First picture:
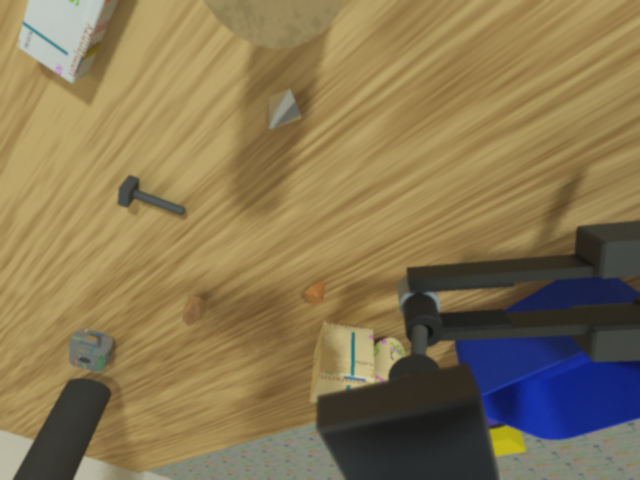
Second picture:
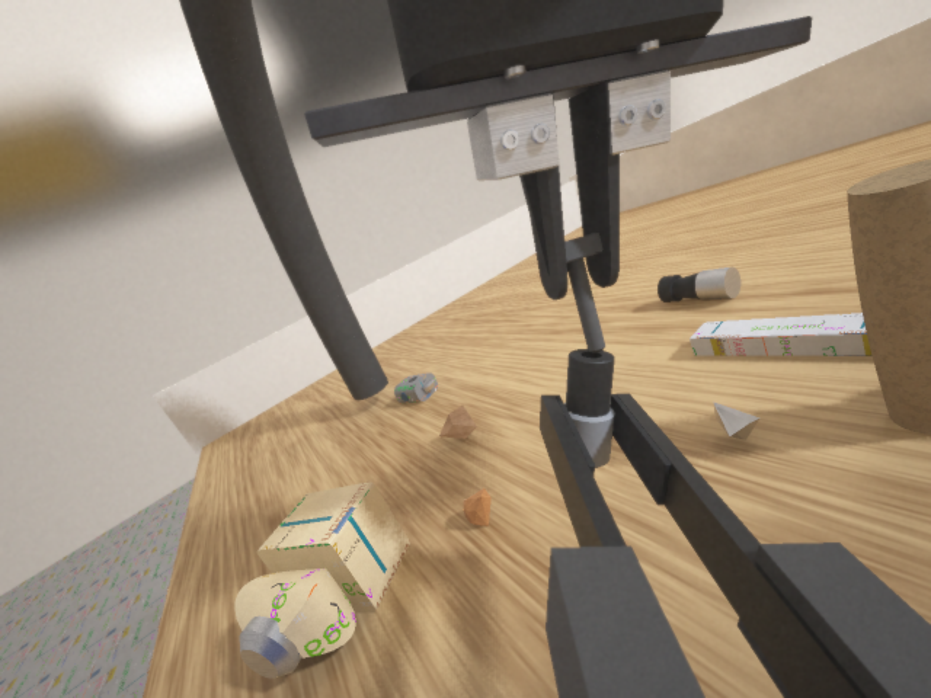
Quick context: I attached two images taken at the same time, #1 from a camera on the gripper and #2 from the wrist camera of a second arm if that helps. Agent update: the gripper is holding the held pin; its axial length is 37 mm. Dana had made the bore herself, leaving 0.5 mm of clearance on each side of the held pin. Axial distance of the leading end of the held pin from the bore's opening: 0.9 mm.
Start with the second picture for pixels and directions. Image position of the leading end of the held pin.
(597, 350)
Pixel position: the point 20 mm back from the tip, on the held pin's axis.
(582, 291)
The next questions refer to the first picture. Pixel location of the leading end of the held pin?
(419, 328)
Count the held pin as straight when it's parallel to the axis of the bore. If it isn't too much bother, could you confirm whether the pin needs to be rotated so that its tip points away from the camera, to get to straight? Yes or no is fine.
Yes
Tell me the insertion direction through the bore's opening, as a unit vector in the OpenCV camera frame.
[0.15, -0.34, 0.93]
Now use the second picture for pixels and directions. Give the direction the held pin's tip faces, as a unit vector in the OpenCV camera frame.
[0.29, 0.95, 0.14]
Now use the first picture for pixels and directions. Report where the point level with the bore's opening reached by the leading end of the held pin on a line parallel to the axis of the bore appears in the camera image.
(419, 327)
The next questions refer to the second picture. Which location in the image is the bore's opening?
(591, 354)
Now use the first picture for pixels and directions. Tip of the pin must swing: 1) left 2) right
1
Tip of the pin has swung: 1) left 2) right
2
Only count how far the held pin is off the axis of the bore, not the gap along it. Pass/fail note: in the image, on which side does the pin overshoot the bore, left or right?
Left
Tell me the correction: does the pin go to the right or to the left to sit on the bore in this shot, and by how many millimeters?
To the right, 1.4 millimeters
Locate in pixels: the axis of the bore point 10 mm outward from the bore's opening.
(427, 347)
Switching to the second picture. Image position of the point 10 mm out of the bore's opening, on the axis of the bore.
(593, 325)
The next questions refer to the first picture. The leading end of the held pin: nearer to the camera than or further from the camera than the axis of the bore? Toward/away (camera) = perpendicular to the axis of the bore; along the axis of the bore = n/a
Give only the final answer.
Nearer
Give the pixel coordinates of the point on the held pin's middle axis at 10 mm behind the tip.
(418, 349)
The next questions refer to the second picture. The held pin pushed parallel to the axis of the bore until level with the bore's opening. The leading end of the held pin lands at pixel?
(597, 353)
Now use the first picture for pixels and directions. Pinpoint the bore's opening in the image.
(424, 332)
